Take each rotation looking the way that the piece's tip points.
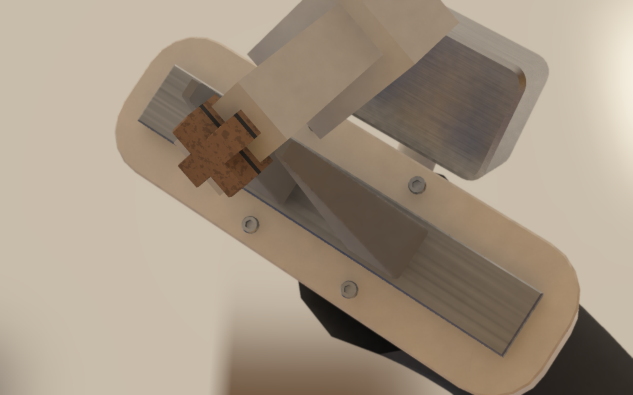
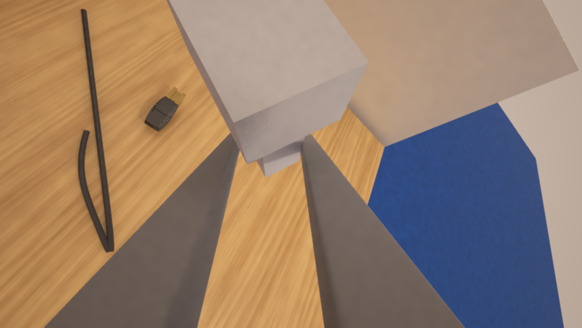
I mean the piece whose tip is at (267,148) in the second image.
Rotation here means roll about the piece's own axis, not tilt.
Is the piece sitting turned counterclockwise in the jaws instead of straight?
yes
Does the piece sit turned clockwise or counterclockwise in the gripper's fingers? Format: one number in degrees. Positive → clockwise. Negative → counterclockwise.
-26
